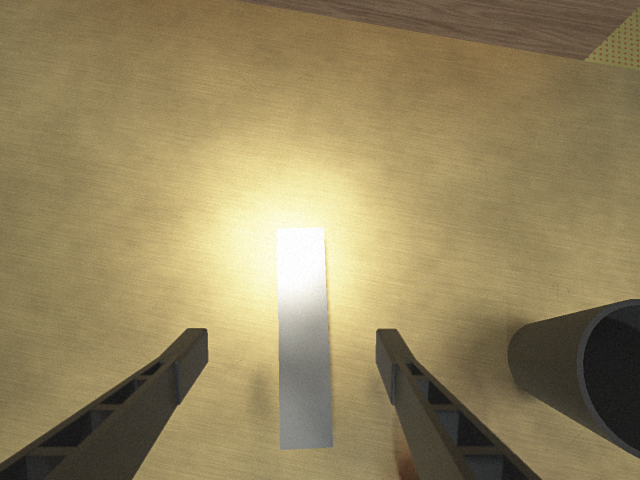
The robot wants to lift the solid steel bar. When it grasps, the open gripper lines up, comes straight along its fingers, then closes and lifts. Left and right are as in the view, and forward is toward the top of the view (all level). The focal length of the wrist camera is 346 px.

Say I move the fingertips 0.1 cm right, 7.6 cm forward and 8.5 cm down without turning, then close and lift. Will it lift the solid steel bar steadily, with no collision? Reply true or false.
false
